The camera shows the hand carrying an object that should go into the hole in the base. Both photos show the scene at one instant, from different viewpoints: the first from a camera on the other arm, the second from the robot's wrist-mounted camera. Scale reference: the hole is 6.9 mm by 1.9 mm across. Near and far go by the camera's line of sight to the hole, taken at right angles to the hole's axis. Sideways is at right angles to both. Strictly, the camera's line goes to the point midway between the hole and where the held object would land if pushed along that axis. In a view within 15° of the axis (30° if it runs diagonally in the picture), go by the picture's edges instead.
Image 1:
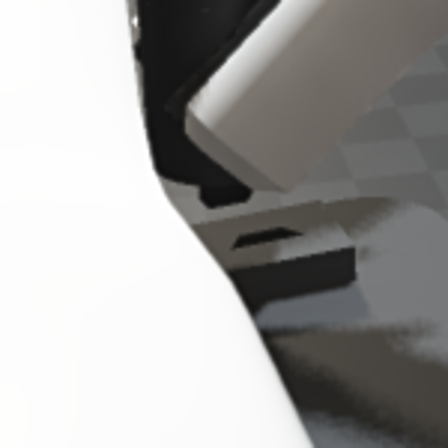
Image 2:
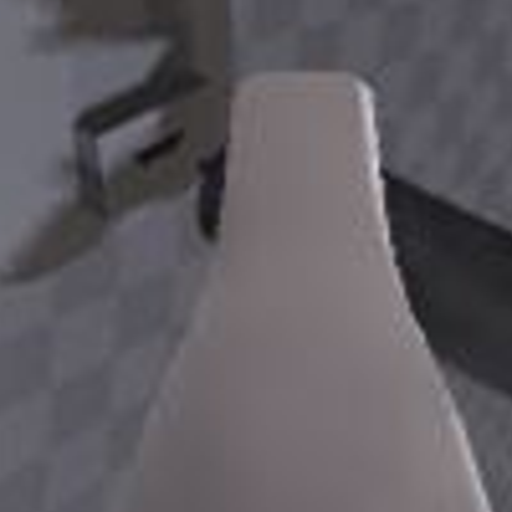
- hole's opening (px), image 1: (264, 236)
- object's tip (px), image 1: (226, 203)
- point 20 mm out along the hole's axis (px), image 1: (251, 46)
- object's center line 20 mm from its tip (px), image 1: (211, 11)
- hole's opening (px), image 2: (161, 149)
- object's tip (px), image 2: (209, 161)
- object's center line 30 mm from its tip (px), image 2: (461, 289)
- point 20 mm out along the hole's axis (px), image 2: (315, 229)
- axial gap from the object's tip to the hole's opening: 3.6 mm
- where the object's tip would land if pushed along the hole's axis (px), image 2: (184, 148)
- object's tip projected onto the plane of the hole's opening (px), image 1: (229, 235)

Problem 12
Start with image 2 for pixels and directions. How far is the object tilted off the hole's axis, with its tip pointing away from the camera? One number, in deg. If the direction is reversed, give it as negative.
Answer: 0

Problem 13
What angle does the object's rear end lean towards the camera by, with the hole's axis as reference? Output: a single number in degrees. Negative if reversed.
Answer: 0

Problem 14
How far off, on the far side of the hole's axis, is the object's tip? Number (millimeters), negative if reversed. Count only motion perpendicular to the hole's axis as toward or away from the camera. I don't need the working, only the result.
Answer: 3.2

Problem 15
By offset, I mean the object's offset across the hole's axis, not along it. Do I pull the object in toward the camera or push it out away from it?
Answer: Pull it in toward the camera, 3.2 mm.

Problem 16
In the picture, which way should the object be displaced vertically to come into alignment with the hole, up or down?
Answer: Down

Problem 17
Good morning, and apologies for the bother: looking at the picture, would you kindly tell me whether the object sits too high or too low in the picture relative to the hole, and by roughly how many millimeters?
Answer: Too high, by 1.1 mm
